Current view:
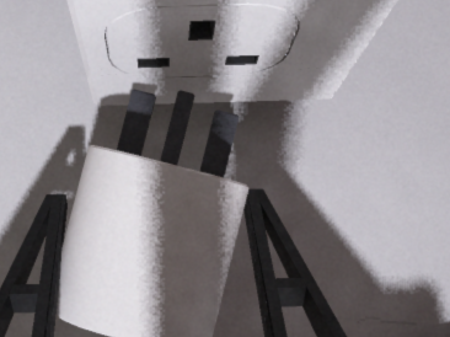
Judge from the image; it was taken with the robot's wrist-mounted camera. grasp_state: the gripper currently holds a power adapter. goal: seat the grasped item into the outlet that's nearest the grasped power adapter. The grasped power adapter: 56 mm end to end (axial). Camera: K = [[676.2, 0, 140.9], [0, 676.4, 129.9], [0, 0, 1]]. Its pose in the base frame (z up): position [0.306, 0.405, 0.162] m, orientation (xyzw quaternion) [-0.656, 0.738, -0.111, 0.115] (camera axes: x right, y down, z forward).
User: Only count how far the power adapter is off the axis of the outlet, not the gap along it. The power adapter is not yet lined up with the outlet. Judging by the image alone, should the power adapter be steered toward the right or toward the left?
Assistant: Toward the right

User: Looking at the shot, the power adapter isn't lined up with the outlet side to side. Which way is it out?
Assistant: Left

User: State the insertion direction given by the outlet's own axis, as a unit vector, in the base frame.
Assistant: [1.00, -0.09, 0.00]

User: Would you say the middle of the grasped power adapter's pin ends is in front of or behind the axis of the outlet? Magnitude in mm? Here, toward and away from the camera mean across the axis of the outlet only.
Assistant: 9.4 mm behind

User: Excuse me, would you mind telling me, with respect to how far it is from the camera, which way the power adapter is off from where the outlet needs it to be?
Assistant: Too far from the camera

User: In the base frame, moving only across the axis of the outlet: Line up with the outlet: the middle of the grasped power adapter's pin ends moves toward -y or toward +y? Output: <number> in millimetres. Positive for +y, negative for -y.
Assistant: -3.2

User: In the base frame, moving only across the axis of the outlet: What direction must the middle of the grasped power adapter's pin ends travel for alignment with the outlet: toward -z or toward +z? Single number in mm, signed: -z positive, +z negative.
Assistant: -9.6

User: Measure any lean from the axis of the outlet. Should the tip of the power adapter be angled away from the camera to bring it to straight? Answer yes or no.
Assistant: yes

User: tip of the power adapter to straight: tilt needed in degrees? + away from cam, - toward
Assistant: +13°

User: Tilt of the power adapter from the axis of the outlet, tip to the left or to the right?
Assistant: right

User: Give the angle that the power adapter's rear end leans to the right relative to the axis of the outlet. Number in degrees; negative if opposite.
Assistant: -17

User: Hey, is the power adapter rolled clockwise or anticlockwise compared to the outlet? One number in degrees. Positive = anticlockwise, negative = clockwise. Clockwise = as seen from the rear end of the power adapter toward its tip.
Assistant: 0

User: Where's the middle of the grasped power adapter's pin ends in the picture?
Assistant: (186, 97)

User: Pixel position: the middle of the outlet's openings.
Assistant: (199, 45)

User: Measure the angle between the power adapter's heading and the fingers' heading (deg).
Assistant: 48

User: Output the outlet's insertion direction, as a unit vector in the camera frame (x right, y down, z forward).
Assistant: [-0.02, -0.95, 0.31]

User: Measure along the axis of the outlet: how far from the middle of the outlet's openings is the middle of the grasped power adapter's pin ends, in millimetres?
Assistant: 9.5 mm

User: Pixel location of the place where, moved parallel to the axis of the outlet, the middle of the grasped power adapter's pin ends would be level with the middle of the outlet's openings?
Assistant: (184, 62)
